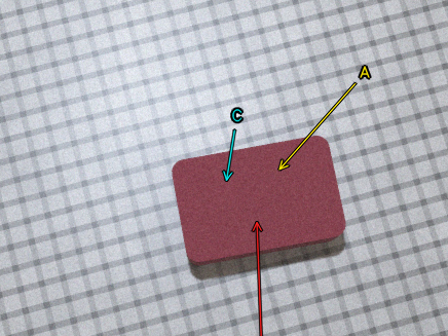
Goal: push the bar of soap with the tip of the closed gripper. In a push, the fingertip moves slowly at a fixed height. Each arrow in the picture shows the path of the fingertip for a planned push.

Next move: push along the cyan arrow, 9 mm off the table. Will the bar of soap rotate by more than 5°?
Yes
